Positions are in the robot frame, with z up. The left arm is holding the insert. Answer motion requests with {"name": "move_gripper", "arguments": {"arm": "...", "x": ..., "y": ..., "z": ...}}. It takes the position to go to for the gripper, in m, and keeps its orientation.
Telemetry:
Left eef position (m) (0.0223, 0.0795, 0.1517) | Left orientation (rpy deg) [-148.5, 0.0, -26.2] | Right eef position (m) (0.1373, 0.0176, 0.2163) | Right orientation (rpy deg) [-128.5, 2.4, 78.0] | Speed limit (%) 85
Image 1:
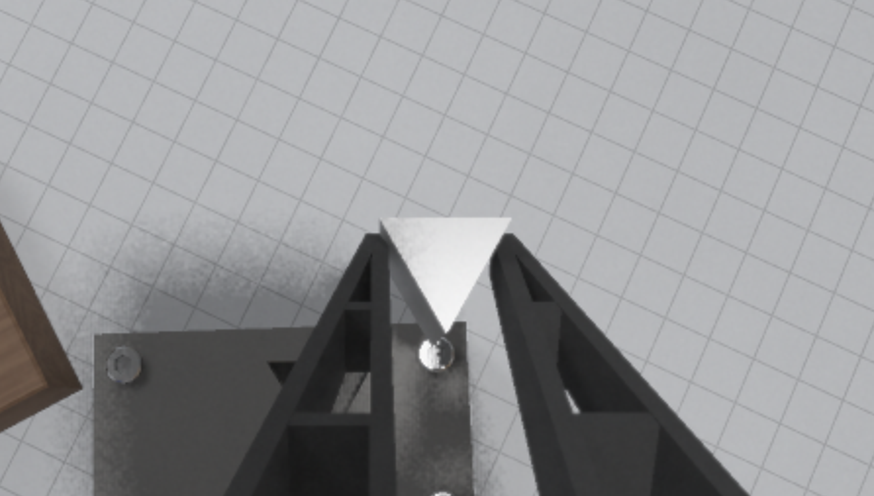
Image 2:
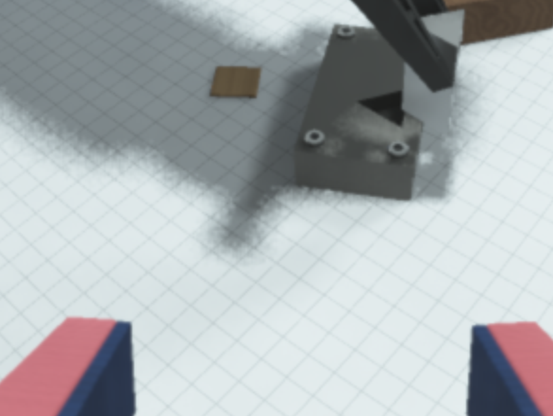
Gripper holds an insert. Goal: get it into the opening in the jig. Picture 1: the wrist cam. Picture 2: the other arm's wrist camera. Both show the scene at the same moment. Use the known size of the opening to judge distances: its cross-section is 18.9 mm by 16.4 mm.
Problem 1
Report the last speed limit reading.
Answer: 85%
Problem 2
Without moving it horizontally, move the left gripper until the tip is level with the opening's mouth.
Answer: {"name": "move_gripper", "arguments": {"arm": "left", "x": 0.0223, "y": 0.0795, "z": 0.1351}}
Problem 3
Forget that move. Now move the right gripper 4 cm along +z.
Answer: {"name": "move_gripper", "arguments": {"arm": "right", "x": 0.1373, "y": 0.0176, "z": 0.2563}}
